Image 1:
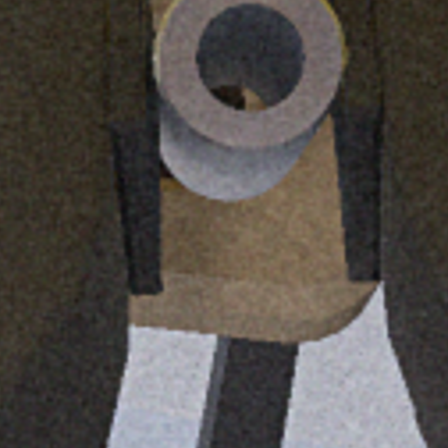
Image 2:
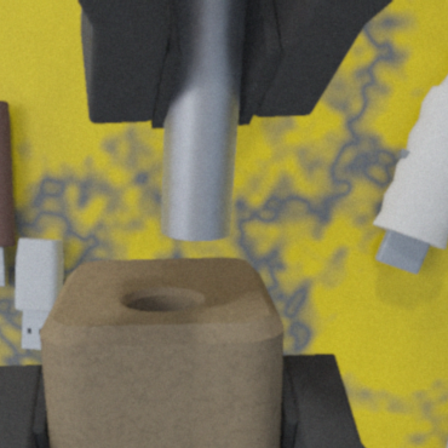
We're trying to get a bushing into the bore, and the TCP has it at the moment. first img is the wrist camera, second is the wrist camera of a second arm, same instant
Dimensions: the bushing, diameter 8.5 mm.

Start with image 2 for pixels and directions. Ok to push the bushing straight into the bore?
Not yet. Swing the bushing's rear end 3 degrees left and 4 degrees away from the camera, pivoting on its tip. Move the bushing 4 mm left and 3 mm away from the camera. Then guide it straight in.
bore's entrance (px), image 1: (168, 101)
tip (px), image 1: (229, 126)
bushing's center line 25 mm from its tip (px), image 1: (246, 69)
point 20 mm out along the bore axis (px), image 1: (150, 31)
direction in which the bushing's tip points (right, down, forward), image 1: [-0.03, 0.17, 0.99]
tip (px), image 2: (195, 231)
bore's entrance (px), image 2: (162, 299)
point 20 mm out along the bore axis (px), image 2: (158, 140)
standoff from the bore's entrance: 9 mm
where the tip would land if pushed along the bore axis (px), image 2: (196, 304)
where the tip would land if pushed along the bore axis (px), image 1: (232, 152)
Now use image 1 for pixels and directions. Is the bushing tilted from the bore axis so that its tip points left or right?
left
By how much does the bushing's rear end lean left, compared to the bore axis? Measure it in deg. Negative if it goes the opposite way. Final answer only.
-3
